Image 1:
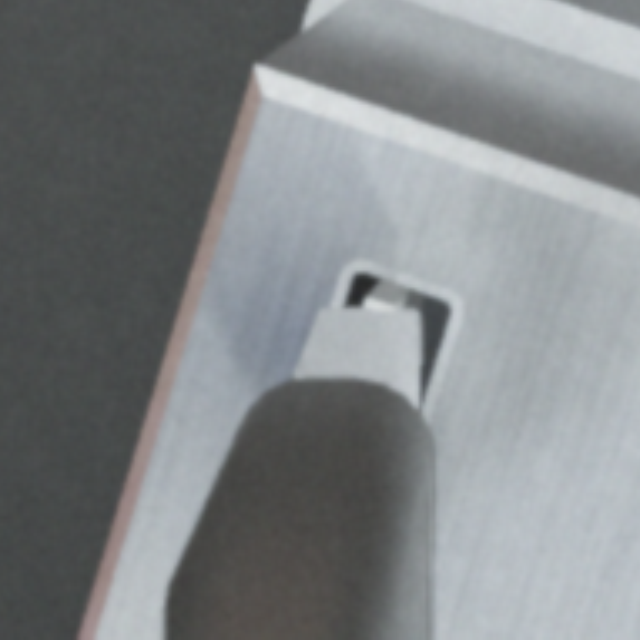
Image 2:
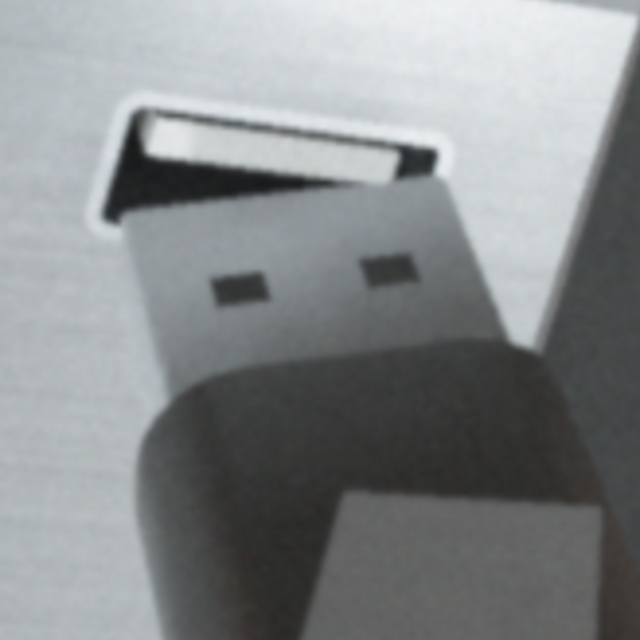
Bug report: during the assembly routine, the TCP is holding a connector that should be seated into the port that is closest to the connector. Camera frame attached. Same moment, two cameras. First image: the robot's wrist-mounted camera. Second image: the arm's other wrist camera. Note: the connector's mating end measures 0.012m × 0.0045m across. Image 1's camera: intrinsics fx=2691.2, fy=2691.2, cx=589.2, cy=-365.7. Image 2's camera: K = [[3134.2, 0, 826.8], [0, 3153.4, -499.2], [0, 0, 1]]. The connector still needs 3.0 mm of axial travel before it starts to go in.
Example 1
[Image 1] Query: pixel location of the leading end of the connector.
(368, 439)
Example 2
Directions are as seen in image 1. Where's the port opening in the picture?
(365, 412)
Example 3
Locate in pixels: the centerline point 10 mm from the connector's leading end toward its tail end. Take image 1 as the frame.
(340, 528)
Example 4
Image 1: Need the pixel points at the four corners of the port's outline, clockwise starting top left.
(354, 267), (455, 303), (375, 557), (275, 520)
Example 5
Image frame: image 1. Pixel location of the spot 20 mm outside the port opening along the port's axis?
(251, 577)
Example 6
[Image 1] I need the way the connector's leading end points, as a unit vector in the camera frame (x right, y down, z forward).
[0.03, -0.06, 1.00]
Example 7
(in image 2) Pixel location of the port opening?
(273, 184)
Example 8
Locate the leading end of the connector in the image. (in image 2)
(284, 241)
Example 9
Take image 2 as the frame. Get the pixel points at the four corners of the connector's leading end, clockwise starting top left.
(120, 209), (446, 170), (440, 272), (119, 314)
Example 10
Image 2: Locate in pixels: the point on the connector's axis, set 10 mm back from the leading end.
(337, 408)
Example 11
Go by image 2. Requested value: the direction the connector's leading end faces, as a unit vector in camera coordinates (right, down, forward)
[-0.33, -0.36, 0.87]
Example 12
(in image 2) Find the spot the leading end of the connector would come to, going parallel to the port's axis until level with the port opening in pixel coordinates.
(267, 204)
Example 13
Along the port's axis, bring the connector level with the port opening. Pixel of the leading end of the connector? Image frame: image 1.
(382, 418)
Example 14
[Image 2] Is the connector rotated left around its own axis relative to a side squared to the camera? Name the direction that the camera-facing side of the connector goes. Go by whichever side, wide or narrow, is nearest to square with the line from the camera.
no
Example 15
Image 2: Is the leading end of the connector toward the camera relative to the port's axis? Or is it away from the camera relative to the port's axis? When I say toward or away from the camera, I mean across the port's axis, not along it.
away
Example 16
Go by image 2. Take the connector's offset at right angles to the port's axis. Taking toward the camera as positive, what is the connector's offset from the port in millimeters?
-0.7 mm
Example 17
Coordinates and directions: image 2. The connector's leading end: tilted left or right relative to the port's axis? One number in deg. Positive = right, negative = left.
+4
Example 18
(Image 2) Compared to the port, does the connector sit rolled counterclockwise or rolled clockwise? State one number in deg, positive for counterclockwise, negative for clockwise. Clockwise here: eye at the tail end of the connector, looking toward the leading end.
+16
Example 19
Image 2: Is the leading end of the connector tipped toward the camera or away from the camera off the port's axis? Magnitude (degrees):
5 degrees toward
